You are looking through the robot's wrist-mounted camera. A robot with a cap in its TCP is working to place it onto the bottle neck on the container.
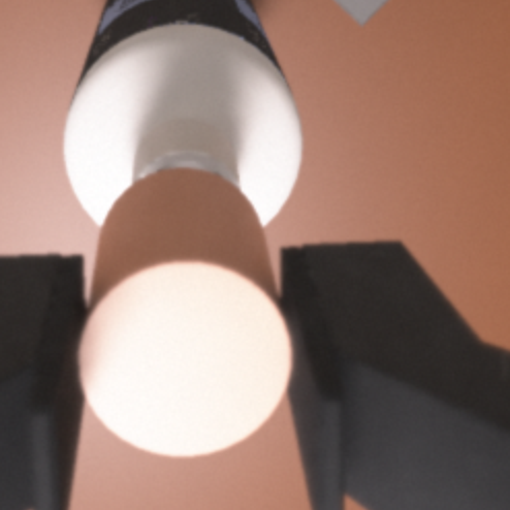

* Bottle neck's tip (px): (186, 205)
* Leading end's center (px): (182, 245)
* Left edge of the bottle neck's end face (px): (129, 207)
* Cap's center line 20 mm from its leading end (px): (184, 337)
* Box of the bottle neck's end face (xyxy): [129, 150, 243, 258]
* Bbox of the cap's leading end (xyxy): [98, 166, 264, 321]
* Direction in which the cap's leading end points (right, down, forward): [-0.04, -0.19, 0.98]
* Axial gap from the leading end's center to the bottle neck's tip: 11.9 mm
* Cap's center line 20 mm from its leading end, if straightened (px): (184, 337)
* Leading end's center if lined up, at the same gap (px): (188, 246)
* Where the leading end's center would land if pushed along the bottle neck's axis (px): (180, 204)
